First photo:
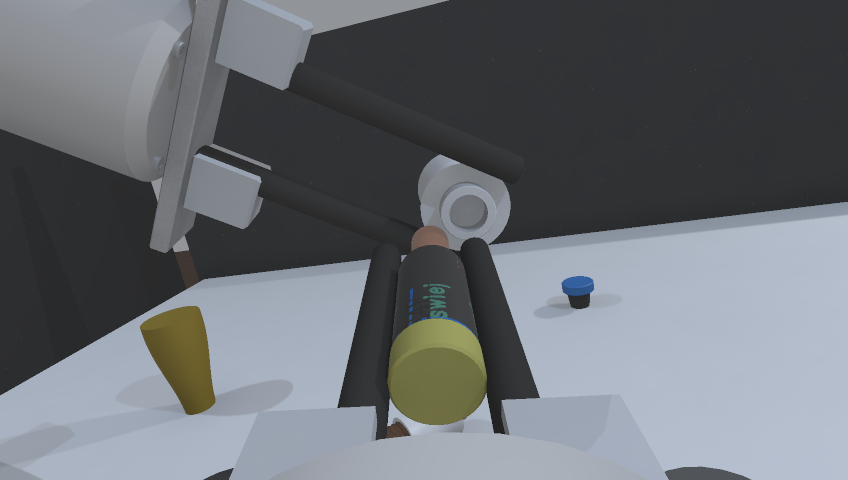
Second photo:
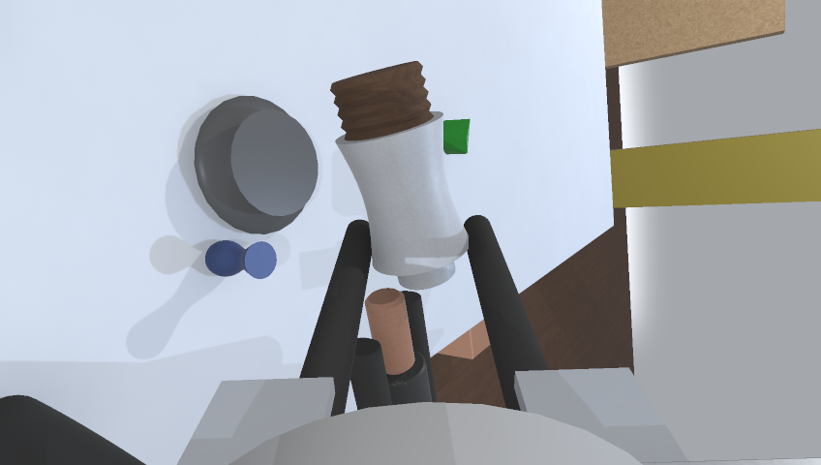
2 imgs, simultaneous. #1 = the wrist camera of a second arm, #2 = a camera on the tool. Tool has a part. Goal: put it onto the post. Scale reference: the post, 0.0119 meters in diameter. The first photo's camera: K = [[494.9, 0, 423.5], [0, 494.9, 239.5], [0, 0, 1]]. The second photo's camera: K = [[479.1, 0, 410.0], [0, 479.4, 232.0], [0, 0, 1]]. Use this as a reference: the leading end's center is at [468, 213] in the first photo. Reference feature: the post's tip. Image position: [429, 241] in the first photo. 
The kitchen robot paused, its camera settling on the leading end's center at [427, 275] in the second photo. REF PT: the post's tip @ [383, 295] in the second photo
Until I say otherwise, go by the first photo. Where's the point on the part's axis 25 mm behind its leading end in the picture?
[460, 198]

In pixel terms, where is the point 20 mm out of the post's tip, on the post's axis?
[428, 221]

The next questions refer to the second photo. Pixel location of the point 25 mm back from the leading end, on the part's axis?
[407, 199]

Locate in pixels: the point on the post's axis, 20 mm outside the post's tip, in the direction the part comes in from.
[372, 233]

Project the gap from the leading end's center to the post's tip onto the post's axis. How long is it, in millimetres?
1 mm

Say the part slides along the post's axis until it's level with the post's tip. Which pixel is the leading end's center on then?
[427, 277]

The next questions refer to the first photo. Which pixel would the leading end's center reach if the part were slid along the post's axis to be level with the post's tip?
[469, 214]

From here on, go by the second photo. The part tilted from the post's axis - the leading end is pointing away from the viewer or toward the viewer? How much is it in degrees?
1° toward

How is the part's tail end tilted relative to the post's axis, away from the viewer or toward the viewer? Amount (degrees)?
1° away

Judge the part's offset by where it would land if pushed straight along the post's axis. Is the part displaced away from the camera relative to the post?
Yes

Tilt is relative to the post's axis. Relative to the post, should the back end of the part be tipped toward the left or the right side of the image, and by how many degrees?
Toward the right side, 6 degrees

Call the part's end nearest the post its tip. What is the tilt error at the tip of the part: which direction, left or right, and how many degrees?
Right, 6°

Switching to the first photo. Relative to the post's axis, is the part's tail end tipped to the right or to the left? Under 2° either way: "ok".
Left

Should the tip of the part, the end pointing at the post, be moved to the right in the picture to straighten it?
No
